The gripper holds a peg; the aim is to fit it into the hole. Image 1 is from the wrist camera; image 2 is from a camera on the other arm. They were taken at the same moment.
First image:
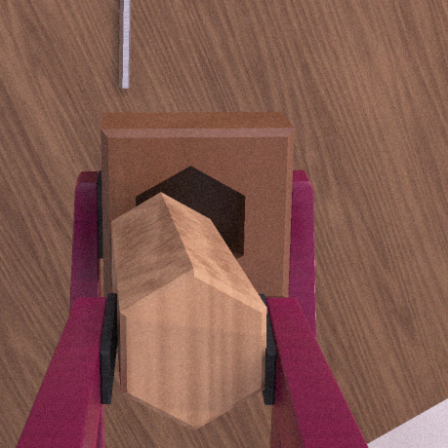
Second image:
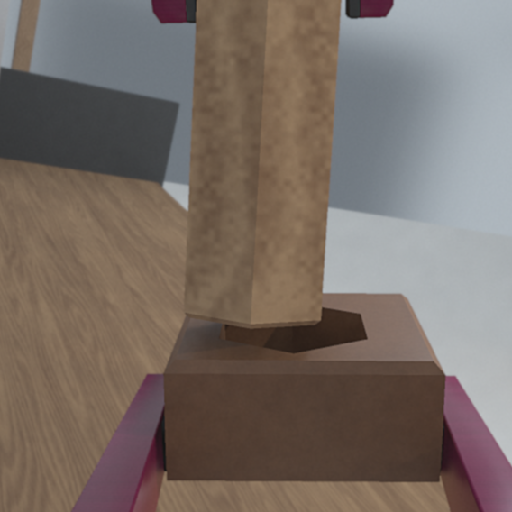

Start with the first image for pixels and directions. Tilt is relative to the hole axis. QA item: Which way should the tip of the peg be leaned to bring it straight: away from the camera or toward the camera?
The tip should be leaned 6.4° toward the camera.
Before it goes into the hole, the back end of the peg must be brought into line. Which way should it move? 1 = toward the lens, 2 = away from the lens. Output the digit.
2
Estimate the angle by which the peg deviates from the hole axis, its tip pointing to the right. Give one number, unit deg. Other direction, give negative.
-3.7
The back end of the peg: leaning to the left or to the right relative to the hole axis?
right
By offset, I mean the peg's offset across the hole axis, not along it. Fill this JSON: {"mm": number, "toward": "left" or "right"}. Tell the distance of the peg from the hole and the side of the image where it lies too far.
{"mm": 6.1, "toward": "left"}
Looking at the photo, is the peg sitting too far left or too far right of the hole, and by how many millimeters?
Too far left, 6.1 mm
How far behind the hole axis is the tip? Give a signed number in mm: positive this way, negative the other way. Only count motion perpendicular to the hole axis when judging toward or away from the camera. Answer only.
+2.6
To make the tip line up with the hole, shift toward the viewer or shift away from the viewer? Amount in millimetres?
toward, 2.6 mm
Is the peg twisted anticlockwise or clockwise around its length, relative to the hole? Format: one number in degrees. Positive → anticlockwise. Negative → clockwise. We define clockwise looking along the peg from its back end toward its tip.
0.0
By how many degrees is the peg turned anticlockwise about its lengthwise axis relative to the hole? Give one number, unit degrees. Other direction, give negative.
0.0
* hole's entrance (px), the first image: (190, 226)
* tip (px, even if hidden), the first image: (160, 247)
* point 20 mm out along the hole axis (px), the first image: (196, 263)
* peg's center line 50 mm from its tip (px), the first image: (187, 331)
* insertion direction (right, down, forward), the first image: [-0.03, -0.25, 0.97]
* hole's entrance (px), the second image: (293, 325)
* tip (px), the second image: (253, 314)
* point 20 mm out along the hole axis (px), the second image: (294, 192)
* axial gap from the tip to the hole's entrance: 2.7 mm
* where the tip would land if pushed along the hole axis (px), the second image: (253, 332)
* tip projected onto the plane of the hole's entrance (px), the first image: (160, 242)
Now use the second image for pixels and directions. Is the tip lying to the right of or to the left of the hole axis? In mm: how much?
left, 5.8 mm
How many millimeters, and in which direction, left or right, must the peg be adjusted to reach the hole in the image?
5.8 mm, right
